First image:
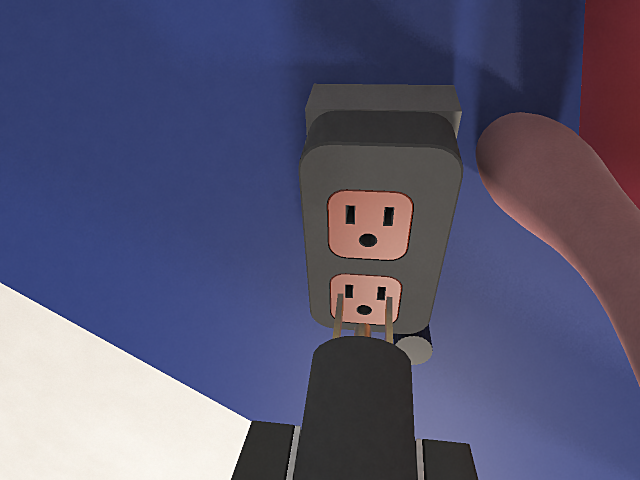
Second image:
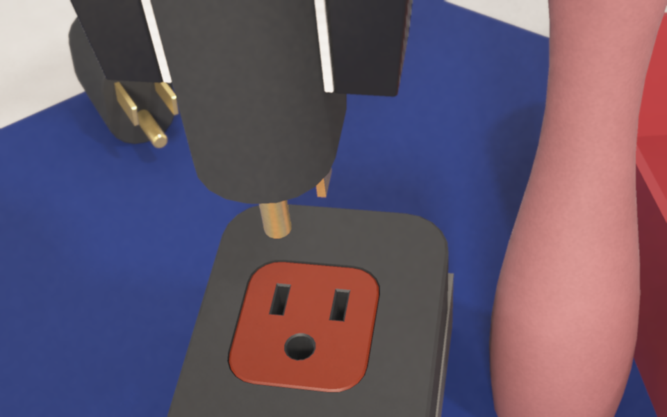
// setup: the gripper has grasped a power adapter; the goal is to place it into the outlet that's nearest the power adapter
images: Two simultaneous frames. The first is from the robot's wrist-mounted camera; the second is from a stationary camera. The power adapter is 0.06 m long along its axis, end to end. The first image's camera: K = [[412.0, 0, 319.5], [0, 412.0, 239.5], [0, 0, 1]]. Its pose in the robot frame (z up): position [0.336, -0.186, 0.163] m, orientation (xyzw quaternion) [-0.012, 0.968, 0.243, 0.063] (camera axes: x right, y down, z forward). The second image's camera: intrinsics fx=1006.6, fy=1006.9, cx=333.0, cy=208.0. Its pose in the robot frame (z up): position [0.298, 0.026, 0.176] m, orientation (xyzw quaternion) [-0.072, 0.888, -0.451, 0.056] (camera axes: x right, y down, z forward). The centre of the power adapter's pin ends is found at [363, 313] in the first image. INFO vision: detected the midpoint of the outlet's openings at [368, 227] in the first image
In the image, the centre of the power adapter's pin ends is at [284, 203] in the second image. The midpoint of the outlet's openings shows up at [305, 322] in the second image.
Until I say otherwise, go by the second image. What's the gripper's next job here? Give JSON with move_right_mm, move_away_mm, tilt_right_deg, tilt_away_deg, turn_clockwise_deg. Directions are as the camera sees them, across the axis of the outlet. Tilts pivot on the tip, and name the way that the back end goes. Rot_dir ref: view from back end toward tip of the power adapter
{"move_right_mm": 0.0, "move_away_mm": -0.1, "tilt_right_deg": 0, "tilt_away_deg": 0, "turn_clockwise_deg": 0}
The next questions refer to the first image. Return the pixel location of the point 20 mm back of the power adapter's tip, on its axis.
[360, 380]
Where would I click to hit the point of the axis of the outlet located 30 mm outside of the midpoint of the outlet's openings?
[364, 294]
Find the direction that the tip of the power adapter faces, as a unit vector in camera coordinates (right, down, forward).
[0.12, -0.66, 0.74]
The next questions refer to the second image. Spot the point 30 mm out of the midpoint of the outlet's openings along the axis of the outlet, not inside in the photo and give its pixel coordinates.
[289, 230]
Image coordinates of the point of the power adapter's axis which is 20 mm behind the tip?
[271, 123]
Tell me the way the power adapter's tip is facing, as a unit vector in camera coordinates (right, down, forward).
[0.08, 0.65, 0.76]
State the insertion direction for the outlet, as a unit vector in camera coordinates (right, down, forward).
[0.08, 0.65, 0.76]
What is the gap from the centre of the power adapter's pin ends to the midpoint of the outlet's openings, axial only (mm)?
37.2
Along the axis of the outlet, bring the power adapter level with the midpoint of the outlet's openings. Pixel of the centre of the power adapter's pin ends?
[305, 322]
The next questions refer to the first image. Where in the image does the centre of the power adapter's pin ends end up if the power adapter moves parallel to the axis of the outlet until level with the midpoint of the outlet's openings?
[368, 227]
